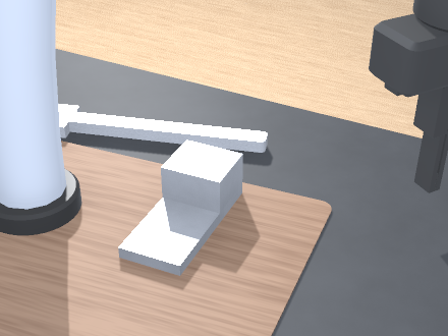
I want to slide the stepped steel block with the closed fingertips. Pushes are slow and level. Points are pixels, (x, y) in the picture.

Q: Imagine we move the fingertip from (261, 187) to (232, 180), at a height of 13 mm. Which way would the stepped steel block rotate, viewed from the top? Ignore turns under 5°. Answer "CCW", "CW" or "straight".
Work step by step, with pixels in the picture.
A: In the picture, it goes mostly left.
The center of mass is at (194, 194).
The push's line passes above the center of mass.
Pushing left, above the center of mass, turns it counterclockwise.
Answer: CCW
